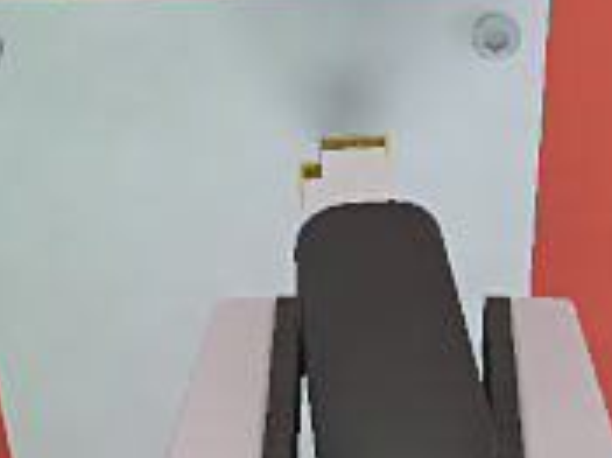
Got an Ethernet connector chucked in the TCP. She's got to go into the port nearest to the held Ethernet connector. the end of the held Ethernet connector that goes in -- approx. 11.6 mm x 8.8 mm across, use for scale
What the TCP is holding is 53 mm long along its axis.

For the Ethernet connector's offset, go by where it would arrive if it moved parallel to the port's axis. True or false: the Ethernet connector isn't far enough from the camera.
True

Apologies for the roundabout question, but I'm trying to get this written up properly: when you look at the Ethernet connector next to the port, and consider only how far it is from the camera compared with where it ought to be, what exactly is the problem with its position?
It's too close to the camera

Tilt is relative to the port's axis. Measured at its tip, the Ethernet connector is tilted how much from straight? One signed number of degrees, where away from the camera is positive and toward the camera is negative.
+3°

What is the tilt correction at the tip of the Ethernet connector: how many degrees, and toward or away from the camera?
3° toward the camera

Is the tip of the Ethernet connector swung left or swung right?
It's swung left.

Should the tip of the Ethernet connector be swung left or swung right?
It should be swung right.
